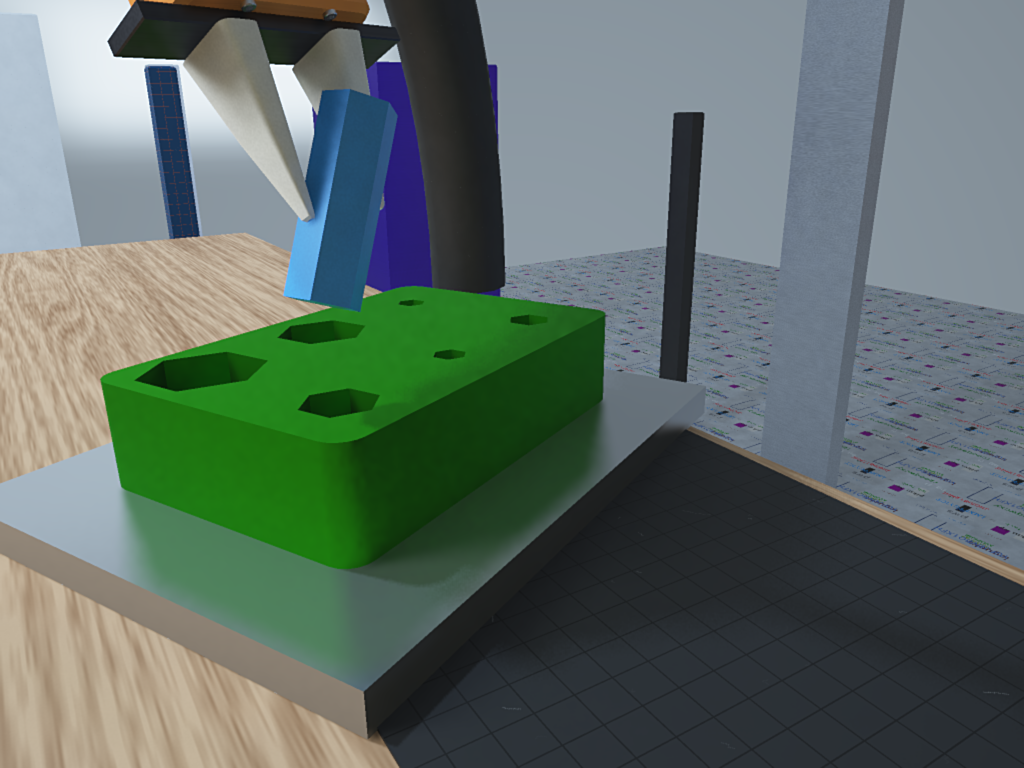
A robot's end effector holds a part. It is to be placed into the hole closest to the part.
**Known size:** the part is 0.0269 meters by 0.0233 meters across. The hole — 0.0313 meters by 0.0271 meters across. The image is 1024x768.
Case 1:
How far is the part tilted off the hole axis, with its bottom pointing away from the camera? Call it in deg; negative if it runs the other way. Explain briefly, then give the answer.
If it were straight, the part would be seen about 77° from end-on
It's seen about 92° from end-on
Its tail end leans 92 - 77 = 15° further from the camera, so its bottom points nearer to the camera
=> -15

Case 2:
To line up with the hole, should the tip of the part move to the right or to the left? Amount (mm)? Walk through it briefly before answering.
Bottom at (322,304), hole at (339,402)
Gap along the axis ≈ 38.9 mm
Pushed straight in, it lands at (332,408)
Its miss has a component of 8.2 px to the left
Scale that way ≈ 2.8 px/mm
Offset = 8.2 / 2.8 = 2.9 mm
=> Right, 2.9 mm

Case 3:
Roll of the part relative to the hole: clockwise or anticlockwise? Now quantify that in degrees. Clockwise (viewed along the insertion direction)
Clockwise, 4 deg

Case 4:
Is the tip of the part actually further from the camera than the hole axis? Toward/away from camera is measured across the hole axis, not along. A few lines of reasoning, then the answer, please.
Bottom at (322,304), hole at (339,402)
Gap along the axis ≈ 38.9 mm
Pushed straight in, it lands at (332,408)
Its miss has a component of 5.9 px nearer to the camera
Scale that way ≈ 0.94 px/mm
Offset = 5.9 / 0.94 = 6.3 mm
=> No

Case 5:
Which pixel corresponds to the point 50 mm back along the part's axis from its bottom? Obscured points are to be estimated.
(349,161)

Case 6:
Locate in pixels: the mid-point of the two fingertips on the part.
(346,214)

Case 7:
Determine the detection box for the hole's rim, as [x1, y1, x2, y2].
[299, 389, 379, 416]

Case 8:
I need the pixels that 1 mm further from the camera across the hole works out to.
0.9

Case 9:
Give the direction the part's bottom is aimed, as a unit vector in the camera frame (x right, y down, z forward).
[-0.19, 0.98, 0.02]

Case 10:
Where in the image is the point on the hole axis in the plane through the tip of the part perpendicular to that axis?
(330,299)

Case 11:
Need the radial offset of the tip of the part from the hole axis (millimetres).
6.9 mm
